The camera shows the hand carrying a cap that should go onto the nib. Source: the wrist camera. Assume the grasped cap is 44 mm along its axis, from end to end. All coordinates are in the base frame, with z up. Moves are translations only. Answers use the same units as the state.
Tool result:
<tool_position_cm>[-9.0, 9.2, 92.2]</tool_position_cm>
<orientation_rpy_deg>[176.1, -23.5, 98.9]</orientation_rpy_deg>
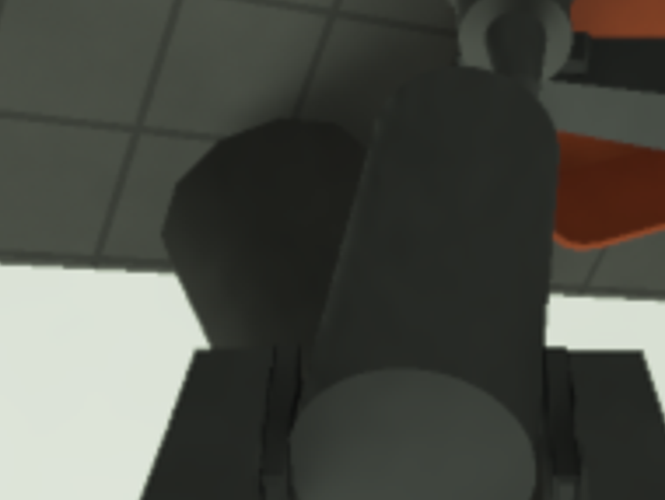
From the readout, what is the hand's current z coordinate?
92.2 cm
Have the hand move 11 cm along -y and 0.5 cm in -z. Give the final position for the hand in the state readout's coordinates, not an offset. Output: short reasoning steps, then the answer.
Now at [-9.0, 9.2, 92.2]
Move by [0.0, -11.0, -0.5]
x: -9.0 + 0.0 = -9.0
y: 9.2 - 11.0 = -1.8
z: 92.2 - 0.5 = 91.7
So: [-9.0, -1.8, 91.7]
